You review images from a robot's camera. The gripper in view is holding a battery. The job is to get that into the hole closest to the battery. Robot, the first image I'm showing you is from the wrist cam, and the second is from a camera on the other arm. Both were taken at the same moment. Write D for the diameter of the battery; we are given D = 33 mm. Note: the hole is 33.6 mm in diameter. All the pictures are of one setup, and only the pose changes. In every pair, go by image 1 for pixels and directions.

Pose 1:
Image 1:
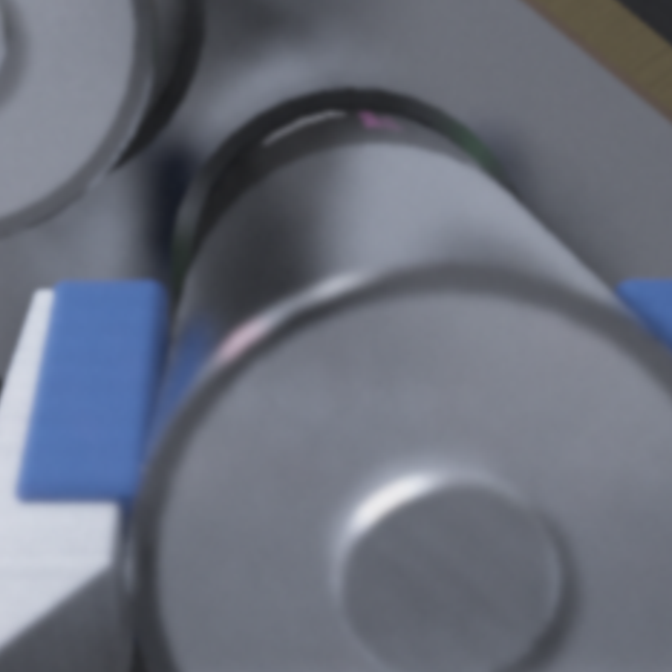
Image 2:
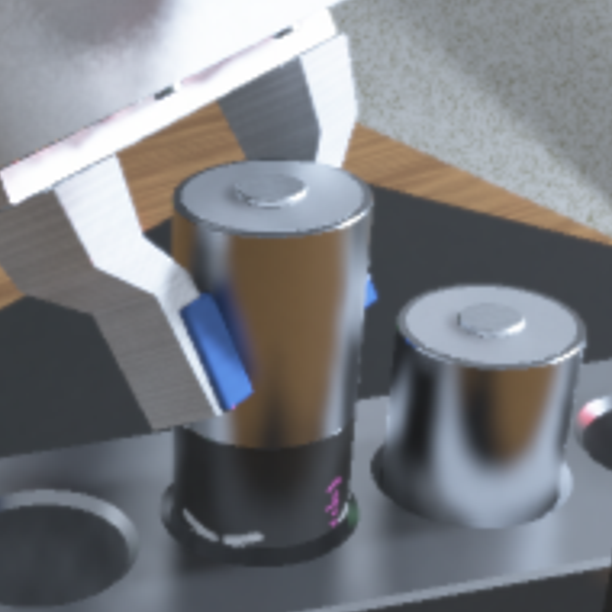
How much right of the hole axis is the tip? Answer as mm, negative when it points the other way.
0.1
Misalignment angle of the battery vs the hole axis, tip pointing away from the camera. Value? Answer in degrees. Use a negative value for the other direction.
0
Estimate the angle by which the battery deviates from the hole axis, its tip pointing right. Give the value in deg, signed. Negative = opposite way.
0
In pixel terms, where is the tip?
[354, 270]
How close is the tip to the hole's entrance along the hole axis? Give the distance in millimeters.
2.3 mm

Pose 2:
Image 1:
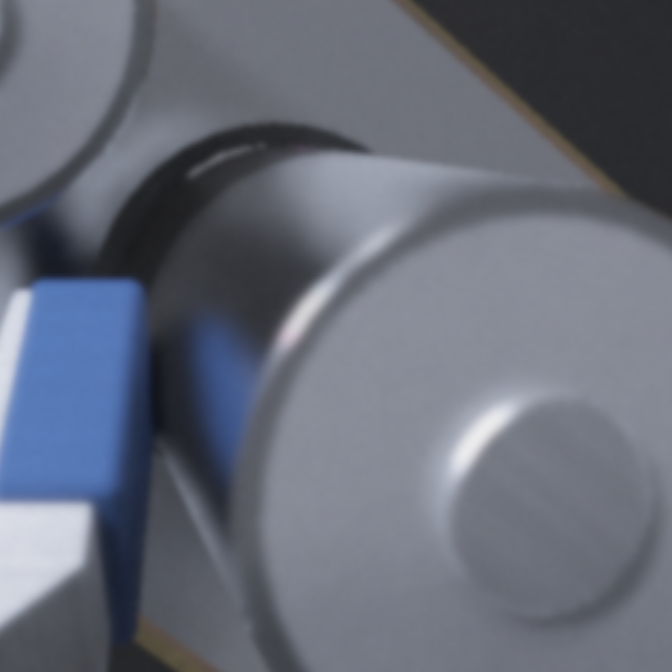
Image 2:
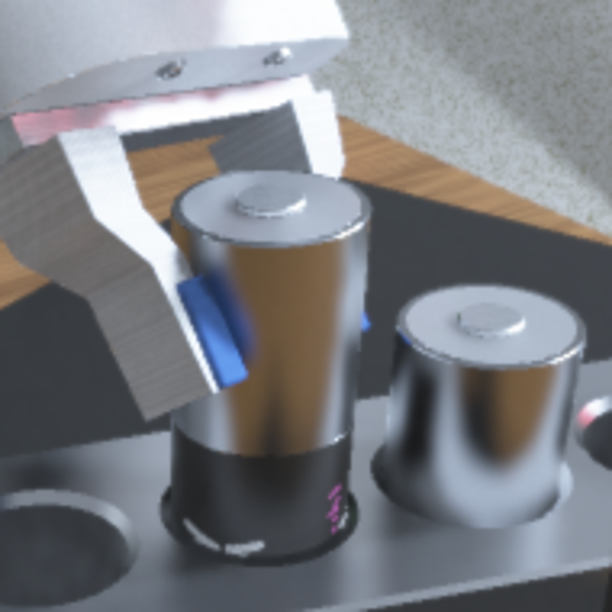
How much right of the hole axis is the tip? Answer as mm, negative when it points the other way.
0.0
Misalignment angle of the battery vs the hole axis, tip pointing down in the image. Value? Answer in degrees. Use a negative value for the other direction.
0
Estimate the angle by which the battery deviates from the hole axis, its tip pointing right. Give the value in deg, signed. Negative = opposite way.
0
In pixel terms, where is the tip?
[275, 306]
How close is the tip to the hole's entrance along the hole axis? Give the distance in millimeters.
0.2 mm
